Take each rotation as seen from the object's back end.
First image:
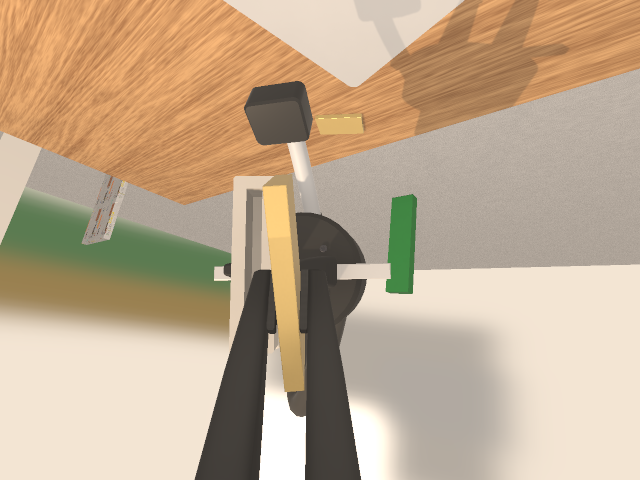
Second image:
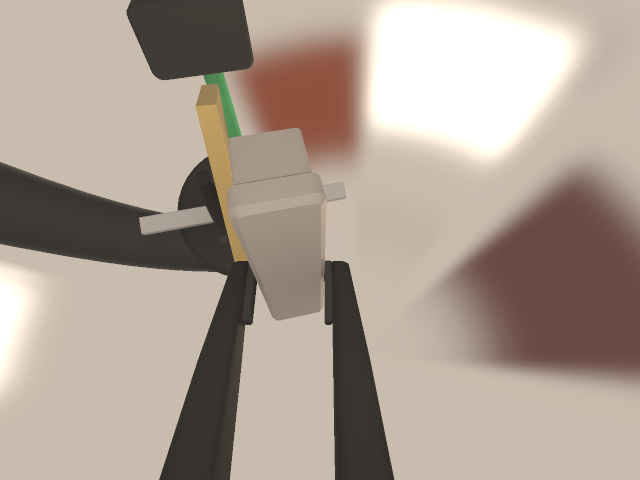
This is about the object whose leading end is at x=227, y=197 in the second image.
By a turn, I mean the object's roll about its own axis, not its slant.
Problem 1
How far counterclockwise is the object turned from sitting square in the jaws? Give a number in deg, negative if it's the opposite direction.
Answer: 3
